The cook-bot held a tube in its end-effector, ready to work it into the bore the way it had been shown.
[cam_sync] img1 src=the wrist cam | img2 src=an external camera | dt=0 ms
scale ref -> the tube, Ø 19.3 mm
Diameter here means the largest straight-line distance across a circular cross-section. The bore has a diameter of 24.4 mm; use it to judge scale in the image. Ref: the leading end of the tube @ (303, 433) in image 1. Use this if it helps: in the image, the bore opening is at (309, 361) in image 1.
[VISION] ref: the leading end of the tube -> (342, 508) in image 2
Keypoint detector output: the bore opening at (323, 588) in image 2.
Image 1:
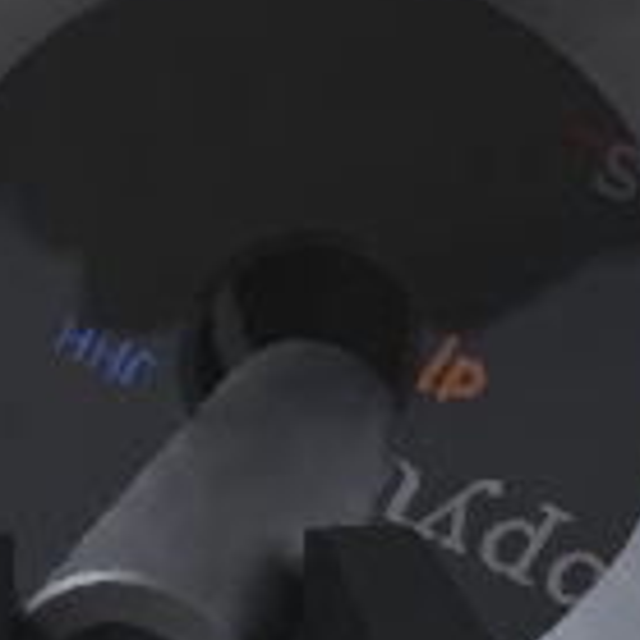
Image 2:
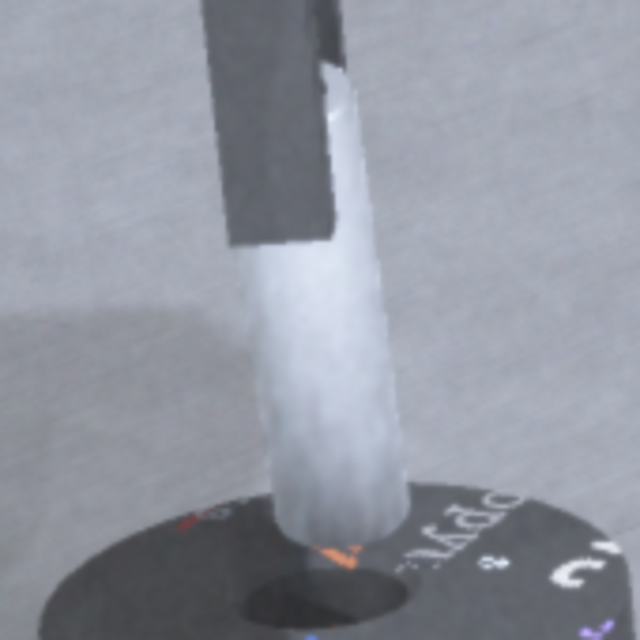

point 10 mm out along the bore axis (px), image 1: (316, 385)
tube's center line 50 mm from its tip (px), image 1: (189, 603)
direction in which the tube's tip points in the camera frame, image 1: [0.33, -0.35, 0.88]
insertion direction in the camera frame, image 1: [0.09, -0.36, 0.93]
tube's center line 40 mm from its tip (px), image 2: (309, 279)
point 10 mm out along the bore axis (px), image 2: (316, 525)
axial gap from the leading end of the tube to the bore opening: 1.31 cm
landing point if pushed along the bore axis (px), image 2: (351, 591)
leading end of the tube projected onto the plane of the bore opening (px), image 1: (295, 399)
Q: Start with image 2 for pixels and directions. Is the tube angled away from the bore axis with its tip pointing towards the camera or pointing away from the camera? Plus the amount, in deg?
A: away, 14.1°
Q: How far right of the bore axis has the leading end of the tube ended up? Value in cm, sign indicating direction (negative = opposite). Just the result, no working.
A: 0.40
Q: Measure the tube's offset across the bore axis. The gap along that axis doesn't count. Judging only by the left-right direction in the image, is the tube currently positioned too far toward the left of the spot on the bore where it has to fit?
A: No
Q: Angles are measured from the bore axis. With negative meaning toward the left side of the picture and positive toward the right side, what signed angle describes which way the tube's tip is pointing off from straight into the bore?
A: +1.8°
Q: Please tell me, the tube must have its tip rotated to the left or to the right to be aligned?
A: To the left.
